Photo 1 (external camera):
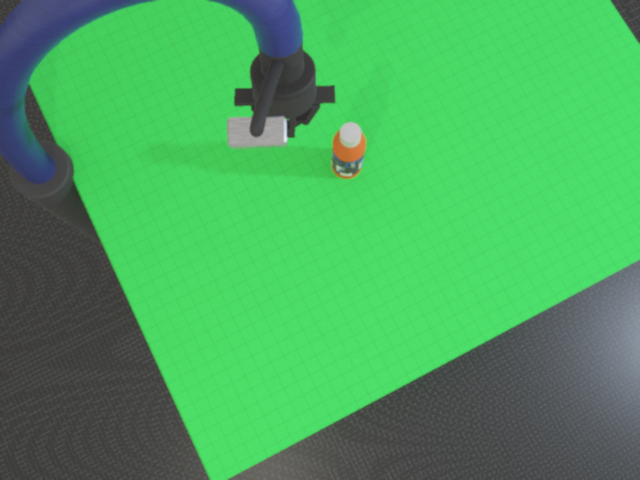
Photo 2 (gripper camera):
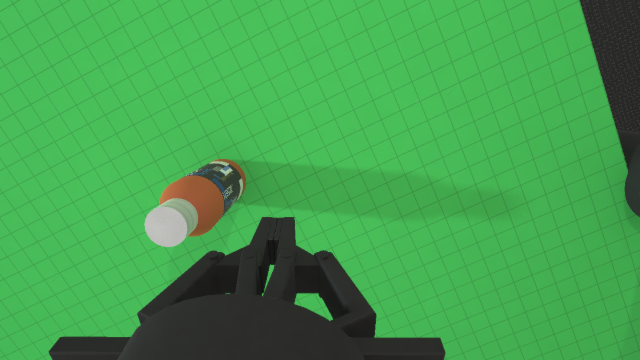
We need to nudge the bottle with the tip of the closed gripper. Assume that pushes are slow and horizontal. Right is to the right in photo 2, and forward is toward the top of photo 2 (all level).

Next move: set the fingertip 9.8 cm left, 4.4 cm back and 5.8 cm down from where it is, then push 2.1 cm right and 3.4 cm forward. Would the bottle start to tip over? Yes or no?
Yes
